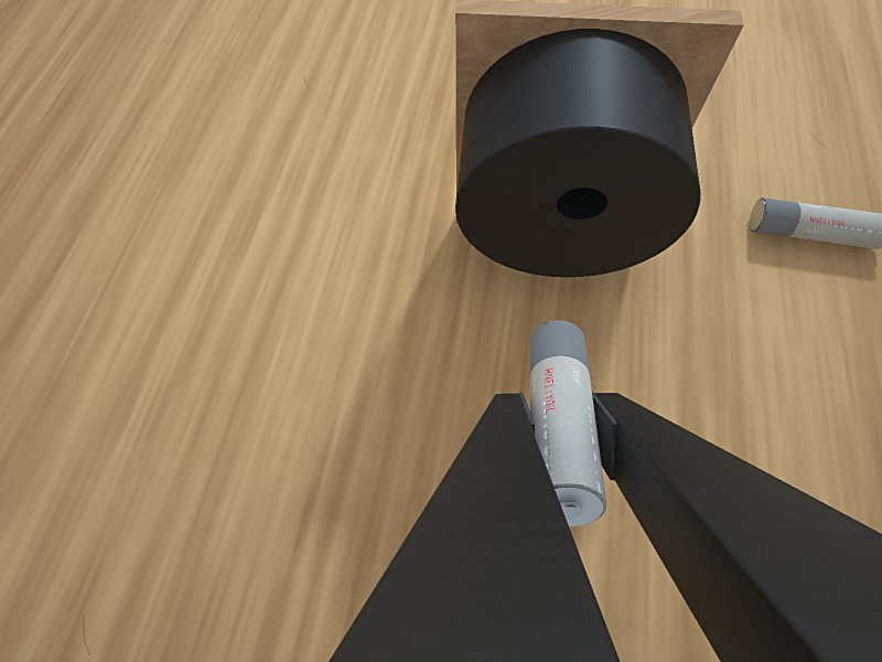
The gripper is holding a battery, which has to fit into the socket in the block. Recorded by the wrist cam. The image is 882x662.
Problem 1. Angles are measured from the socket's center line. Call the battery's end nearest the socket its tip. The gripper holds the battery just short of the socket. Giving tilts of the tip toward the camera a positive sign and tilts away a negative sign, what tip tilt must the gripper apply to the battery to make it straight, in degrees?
+25°
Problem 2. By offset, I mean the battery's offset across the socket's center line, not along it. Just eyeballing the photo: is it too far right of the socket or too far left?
It's too far left.
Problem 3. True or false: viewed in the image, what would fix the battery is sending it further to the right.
True
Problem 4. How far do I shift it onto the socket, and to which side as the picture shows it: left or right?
7.1 mm to the right
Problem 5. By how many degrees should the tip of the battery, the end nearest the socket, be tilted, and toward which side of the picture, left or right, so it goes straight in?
3° to the right
